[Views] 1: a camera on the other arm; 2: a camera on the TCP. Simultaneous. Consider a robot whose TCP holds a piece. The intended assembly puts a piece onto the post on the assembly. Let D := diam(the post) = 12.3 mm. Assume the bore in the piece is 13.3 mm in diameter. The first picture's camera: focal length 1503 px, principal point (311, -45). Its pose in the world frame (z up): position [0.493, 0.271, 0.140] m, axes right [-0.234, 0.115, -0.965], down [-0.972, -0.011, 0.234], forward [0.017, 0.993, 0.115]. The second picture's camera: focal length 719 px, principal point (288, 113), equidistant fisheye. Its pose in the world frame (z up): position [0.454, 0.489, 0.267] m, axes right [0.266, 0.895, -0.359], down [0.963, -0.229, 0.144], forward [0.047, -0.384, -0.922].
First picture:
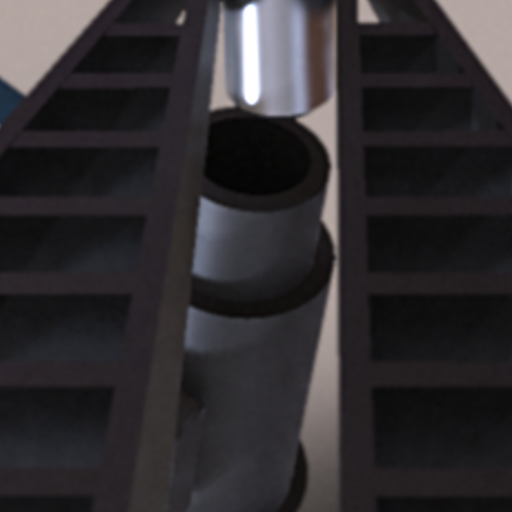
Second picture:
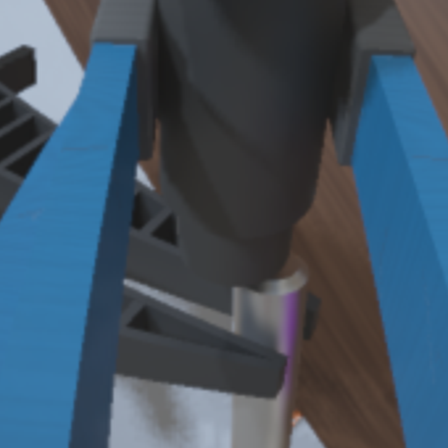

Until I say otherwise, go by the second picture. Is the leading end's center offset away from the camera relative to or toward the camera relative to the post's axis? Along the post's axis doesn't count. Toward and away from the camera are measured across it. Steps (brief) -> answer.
The second picture: leading end at (234, 244), post at (272, 262)
The first picture: leading end at (251, 155), post at (280, 98)
Let g be the gap along the axis, d the offset away from the second picture's camera, and s the offset to the right in the second picture
s ≈ -6.2 mm
In the second picture it looks 2.4 mm out along the axis: 0.79 g + 0.62 d + 0.02 s = 2.4
In the first picture it looks -3.3 mm across the axis (right is positive): 0.91 d + 0.43 s = -3.3
Solving: g = 3.7 mm, d = -0.7 mm
So: toward
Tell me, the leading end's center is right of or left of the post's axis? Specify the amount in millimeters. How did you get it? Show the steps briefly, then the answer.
Leading end at (234, 244), post at (272, 262)
Gap along the axis ≈ 3.9 mm
Pushed straight on, it lands at (233, 263)
Its miss has a component of 38.7 px left
Scale that way ≈ 6.22 px/mm
Offset = 38.7 / 6.22 = 6.2 mm
So: left, 6.2 mm
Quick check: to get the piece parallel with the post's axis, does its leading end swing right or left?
right
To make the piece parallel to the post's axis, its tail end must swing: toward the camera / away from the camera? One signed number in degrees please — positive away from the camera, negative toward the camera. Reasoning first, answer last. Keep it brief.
If it were straight, the piece would be seen about 53° from end-on
It's seen about 43° from end-on
Its tail end leans 53 - 43 = 10° toward the camera, so its leading end points away from the camera
So: 10
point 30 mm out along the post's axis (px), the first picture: (285, 311)
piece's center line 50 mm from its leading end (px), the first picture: (204, 457)
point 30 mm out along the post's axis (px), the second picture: (283, 93)
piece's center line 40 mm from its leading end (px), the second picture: (250, 20)
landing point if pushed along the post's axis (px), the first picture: (250, 125)
